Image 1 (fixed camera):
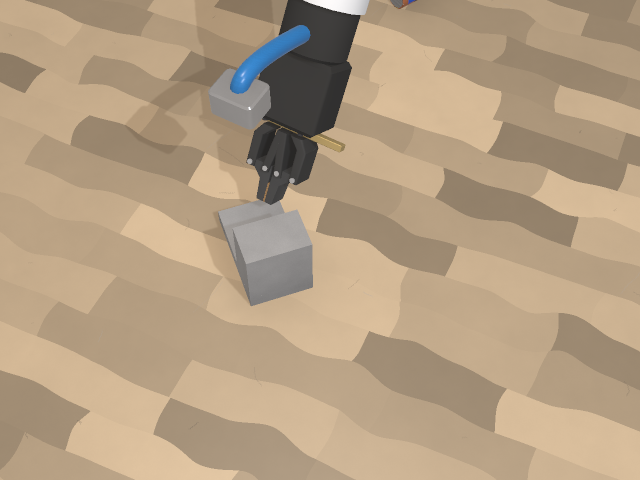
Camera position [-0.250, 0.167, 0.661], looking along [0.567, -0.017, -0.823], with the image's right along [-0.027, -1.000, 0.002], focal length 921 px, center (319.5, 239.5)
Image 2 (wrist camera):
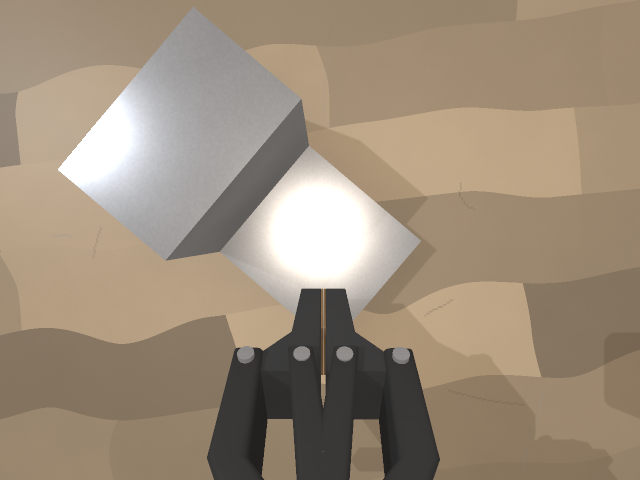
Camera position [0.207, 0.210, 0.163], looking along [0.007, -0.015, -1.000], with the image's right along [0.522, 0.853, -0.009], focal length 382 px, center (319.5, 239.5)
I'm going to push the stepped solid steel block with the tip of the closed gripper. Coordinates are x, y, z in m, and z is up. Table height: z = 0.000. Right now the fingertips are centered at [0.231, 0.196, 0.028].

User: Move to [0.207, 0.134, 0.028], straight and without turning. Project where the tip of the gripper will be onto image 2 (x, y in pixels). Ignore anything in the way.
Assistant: [139, 347]

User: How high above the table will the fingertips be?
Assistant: 0.028 m

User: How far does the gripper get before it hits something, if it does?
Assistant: All the way

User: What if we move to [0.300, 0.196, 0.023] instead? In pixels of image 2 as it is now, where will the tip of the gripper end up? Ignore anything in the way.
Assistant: [421, 470]

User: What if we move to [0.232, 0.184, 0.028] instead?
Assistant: [295, 333]

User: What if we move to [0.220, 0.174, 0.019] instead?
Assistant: [258, 313]

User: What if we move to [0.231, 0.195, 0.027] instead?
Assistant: [321, 313]

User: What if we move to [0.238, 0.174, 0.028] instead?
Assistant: [280, 363]

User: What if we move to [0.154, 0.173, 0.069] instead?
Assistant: [81, 128]

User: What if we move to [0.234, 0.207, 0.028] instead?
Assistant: [355, 303]
